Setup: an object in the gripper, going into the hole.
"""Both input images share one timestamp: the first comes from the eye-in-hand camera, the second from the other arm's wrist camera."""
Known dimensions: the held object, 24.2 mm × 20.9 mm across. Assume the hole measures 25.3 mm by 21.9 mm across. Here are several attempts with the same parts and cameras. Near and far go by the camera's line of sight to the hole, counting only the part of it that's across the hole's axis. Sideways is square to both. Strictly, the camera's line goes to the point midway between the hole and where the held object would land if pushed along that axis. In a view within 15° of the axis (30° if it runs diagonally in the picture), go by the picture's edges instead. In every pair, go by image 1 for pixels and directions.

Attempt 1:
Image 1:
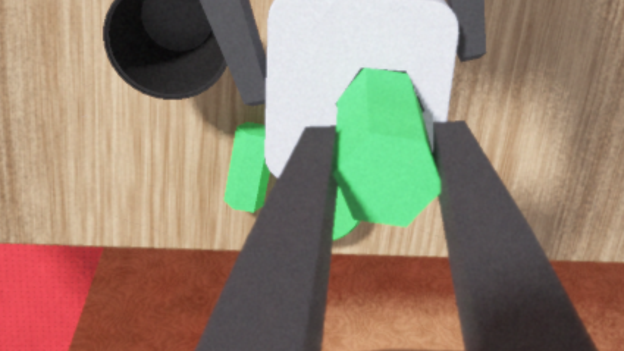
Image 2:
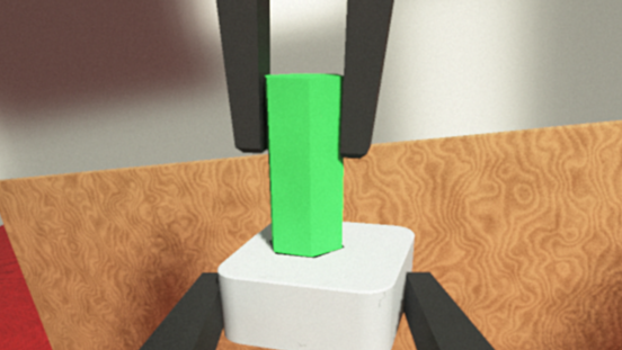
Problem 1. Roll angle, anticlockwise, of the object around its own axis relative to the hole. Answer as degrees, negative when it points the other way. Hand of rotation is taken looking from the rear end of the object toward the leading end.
-5

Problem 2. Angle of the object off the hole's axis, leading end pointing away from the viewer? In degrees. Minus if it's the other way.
-1

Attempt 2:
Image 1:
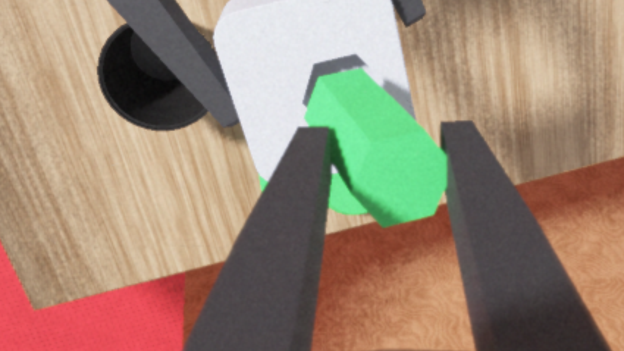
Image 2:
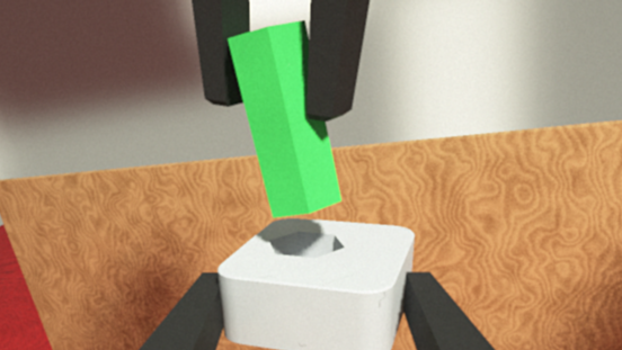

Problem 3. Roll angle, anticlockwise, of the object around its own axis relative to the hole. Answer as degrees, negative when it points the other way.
-6

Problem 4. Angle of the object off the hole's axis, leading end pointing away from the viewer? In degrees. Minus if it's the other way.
1

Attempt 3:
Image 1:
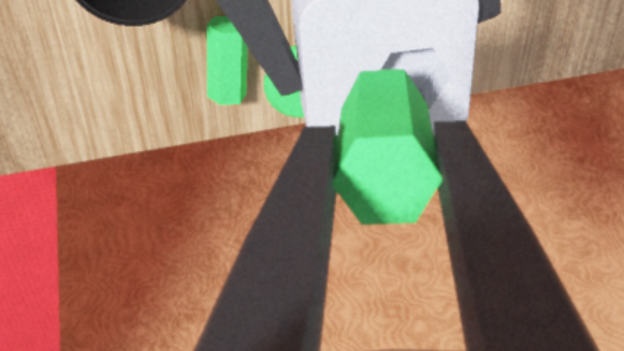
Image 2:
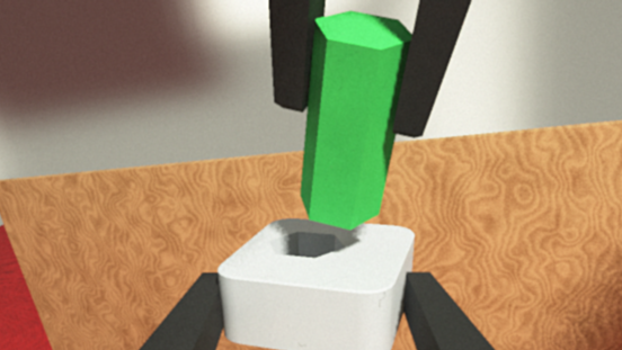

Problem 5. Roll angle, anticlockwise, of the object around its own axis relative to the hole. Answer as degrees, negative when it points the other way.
1

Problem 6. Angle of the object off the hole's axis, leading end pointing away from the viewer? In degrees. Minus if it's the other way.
19

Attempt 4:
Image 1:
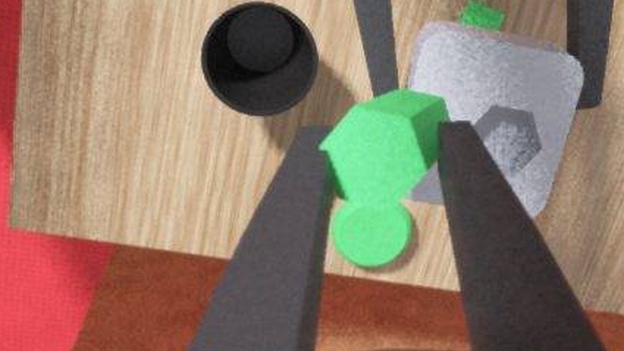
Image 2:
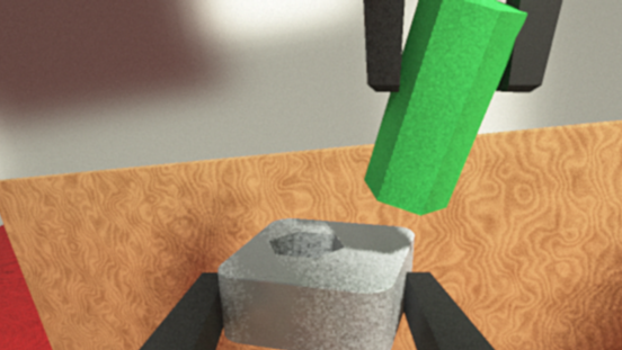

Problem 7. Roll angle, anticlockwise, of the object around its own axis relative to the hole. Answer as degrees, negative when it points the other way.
1

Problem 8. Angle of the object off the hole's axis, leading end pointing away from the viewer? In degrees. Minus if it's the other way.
15
